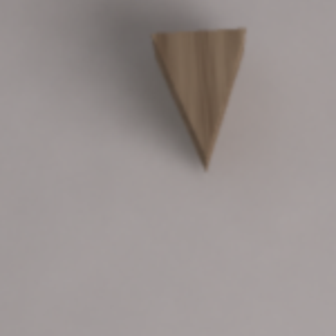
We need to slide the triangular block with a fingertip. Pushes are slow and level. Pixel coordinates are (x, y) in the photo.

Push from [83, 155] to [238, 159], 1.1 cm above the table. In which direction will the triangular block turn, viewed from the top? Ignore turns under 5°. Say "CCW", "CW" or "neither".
CCW
